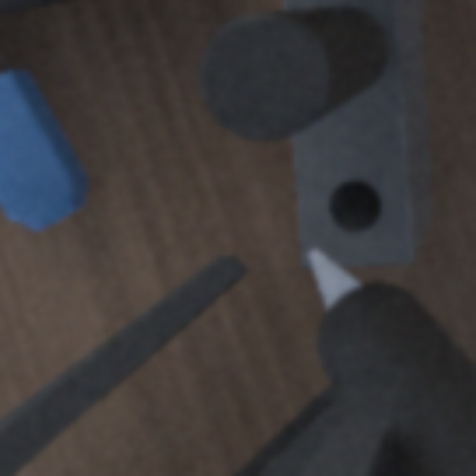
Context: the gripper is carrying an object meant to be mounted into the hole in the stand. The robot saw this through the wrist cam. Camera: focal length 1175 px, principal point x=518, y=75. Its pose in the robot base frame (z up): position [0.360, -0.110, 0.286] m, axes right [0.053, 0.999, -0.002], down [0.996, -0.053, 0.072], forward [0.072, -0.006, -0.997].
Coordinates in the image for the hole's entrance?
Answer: x=355, y=206

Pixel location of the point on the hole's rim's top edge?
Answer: x=355, y=179

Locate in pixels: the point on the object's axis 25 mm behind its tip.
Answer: x=339, y=289

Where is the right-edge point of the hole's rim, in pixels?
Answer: x=382, y=206

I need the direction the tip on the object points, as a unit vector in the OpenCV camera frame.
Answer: [-0.33, -0.10, 0.94]

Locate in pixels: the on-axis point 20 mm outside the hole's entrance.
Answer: x=340, y=226

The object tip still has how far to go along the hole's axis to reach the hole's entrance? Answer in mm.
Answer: Hard to tell when looking along the axis: roughly 0 to 14 mm. A side view would help.

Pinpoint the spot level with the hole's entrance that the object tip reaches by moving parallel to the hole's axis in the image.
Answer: x=319, y=249

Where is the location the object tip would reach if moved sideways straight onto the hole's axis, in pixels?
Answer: x=352, y=210

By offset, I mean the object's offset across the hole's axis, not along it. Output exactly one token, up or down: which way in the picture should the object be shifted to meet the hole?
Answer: up

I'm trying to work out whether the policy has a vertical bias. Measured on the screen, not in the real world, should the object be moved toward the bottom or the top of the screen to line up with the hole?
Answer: Top

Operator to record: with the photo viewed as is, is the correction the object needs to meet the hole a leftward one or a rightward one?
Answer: Rightward

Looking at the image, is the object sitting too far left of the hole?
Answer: Yes

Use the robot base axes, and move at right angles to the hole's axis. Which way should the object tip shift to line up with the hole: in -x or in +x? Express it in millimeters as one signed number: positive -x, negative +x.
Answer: 8.4

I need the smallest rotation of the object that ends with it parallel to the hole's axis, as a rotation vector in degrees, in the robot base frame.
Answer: [19, -3, 0]

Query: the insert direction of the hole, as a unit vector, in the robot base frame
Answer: [0.00, 0.00, -1.00]

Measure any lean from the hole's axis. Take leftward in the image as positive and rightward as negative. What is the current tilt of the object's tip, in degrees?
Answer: 20°

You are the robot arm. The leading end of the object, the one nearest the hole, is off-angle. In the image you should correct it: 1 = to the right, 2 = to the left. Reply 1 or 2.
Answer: 1

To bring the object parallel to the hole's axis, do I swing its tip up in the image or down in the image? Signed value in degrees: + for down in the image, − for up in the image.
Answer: 2

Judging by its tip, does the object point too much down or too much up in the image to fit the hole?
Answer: up
